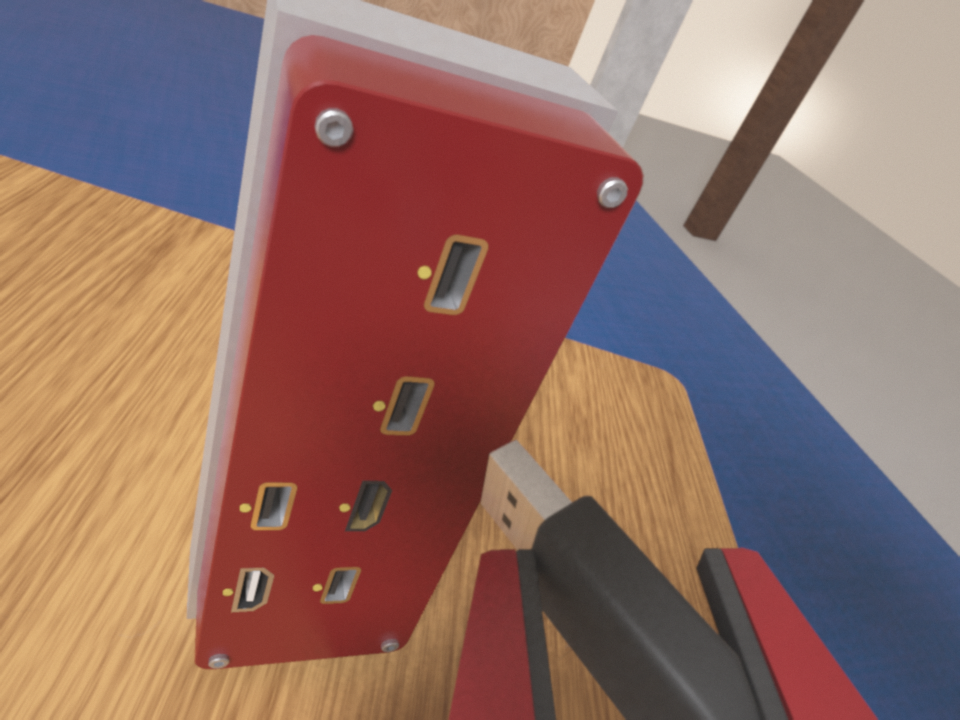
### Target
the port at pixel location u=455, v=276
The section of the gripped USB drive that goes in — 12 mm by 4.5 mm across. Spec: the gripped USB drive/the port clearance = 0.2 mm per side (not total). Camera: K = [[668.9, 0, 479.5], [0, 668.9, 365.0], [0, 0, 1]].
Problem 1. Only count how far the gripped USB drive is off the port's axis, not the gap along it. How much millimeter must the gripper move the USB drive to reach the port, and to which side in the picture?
4.8 mm to the right
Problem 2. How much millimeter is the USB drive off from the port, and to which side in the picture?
4.8 mm to the left
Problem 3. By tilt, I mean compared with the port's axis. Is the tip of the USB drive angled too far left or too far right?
Too far left
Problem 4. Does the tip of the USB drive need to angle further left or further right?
Further right
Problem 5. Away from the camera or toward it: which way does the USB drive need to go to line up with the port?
toward
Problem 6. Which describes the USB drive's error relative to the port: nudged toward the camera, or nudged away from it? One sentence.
It's nudged away from the camera.
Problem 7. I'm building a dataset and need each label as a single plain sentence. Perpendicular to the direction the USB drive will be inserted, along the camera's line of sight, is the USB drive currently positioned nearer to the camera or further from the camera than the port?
It is positioned further from the camera.
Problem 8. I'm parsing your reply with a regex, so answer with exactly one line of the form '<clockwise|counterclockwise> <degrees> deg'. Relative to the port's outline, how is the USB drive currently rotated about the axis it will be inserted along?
counterclockwise 16 deg
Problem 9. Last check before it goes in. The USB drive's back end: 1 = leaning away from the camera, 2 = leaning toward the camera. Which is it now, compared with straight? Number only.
1
